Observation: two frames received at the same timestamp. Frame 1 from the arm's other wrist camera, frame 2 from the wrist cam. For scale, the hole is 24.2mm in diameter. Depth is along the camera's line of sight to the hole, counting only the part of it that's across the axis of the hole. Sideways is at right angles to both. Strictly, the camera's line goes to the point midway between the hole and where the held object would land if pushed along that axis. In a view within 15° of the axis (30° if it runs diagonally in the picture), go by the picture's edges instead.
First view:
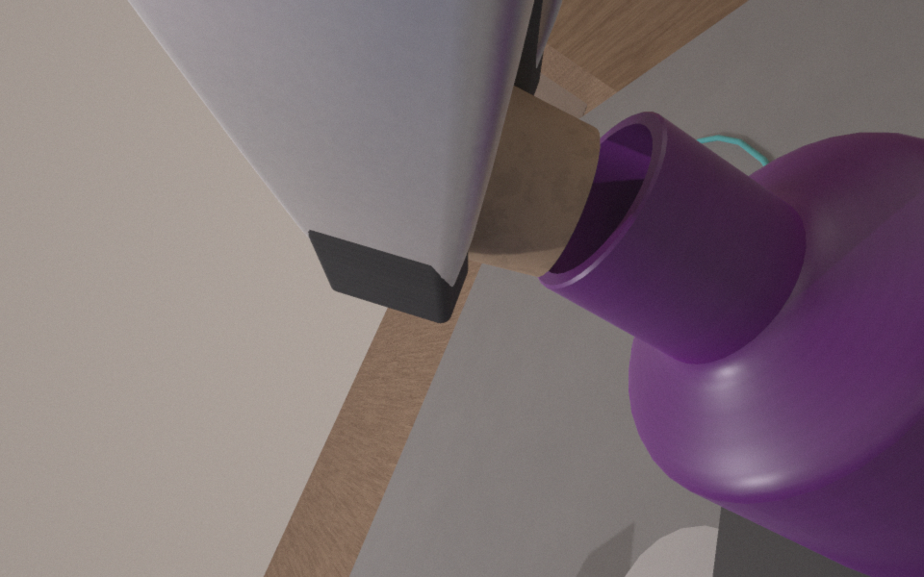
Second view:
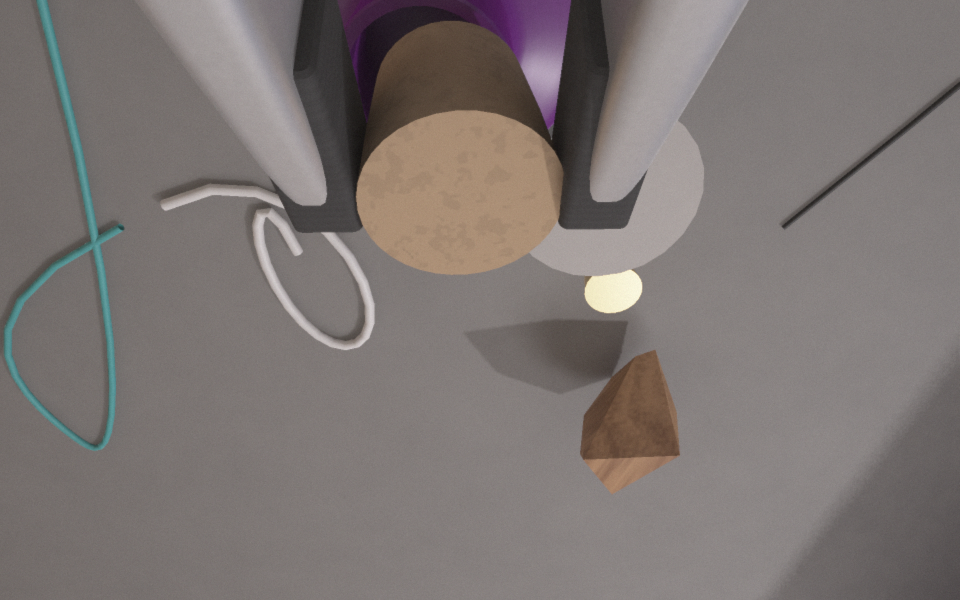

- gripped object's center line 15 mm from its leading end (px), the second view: x=457, y=155
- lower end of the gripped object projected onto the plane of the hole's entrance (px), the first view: x=590, y=219
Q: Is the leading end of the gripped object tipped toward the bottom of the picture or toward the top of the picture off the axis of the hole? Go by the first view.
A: up
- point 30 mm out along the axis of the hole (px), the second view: x=407, y=181
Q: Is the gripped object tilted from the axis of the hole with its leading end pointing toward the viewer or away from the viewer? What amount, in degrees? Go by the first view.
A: 6° toward
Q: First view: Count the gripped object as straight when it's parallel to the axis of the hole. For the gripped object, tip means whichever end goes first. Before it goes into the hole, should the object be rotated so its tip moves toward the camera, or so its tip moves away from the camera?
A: It should be rotated so its tip moves away from the camera.
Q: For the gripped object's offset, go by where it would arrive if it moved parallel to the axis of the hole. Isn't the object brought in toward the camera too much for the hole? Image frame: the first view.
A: Yes
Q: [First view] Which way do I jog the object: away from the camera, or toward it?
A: away
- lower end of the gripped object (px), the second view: x=450, y=93
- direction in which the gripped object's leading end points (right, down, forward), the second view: [-0.09, -0.75, 0.66]
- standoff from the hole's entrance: 4.8 mm
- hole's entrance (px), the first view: x=592, y=198
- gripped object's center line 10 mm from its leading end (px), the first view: x=494, y=177
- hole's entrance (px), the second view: x=424, y=90
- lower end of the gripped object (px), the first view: x=562, y=202
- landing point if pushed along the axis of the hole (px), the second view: x=451, y=82
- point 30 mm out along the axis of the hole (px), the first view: x=409, y=85
